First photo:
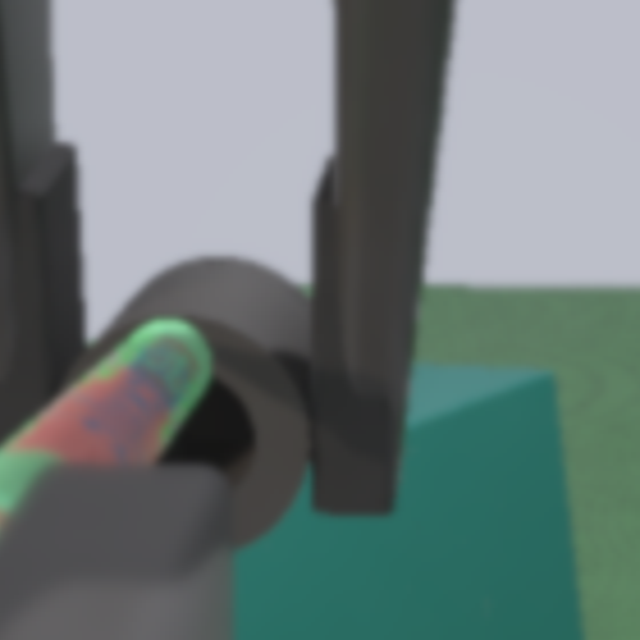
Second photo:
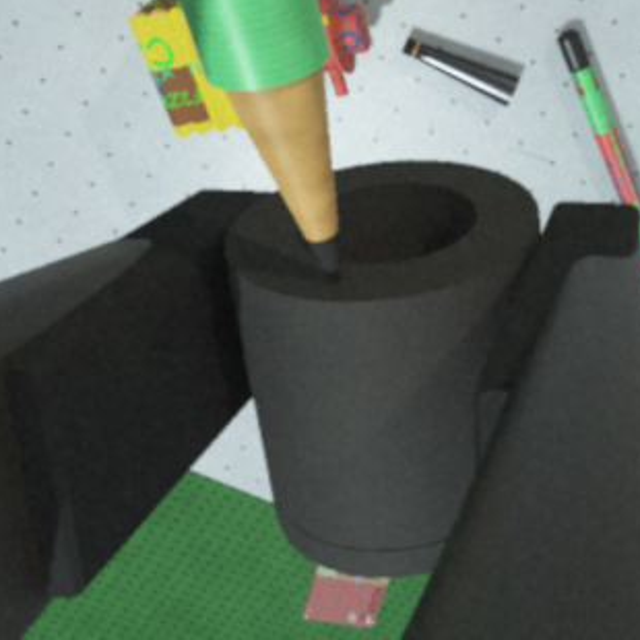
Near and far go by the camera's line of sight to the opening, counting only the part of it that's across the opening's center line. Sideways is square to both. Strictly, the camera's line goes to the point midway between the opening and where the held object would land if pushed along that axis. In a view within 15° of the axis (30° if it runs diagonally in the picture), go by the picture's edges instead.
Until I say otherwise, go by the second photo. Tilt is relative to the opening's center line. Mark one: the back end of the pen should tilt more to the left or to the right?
right
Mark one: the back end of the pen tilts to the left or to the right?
left
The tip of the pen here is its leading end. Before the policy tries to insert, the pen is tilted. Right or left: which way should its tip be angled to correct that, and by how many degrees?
Left, 7 degrees
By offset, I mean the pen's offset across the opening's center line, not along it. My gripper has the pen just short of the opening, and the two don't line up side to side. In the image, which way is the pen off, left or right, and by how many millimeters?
Left, 4.6 mm
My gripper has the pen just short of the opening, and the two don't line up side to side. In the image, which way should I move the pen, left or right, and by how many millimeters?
Right, 4.6 mm
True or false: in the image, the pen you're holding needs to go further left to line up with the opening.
False
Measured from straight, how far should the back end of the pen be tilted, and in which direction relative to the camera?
6°, away from the camera
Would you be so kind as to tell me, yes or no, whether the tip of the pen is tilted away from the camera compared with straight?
Yes
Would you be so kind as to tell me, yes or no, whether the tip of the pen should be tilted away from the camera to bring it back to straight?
No
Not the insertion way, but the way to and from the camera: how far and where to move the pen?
9.5 mm farther from the camera
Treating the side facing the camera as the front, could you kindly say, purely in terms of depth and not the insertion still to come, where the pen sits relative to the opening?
In front of it
